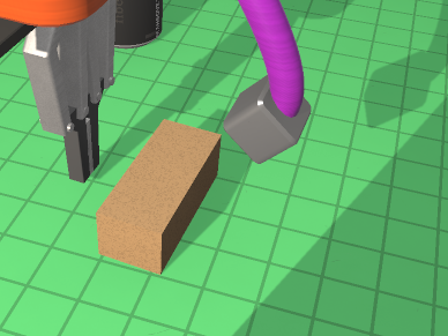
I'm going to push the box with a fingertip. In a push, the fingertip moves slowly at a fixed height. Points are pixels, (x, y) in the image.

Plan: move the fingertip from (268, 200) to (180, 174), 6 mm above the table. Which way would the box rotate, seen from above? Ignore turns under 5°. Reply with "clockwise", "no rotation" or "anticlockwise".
anticlockwise
